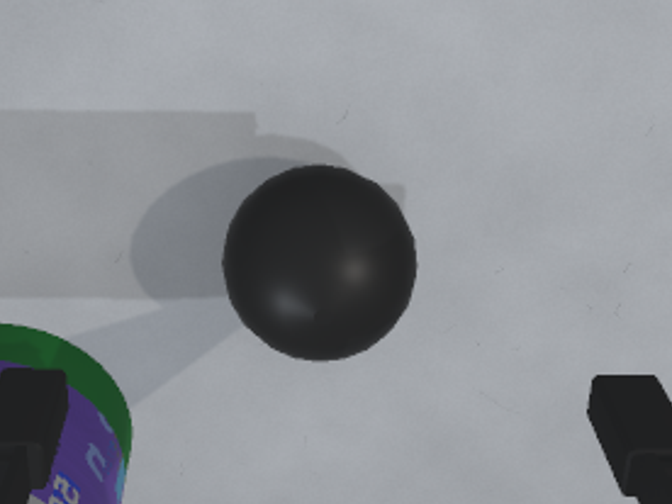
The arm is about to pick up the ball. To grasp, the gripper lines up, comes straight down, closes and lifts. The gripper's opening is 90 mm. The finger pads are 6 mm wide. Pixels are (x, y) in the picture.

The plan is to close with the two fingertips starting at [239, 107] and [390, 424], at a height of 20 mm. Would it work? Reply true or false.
true
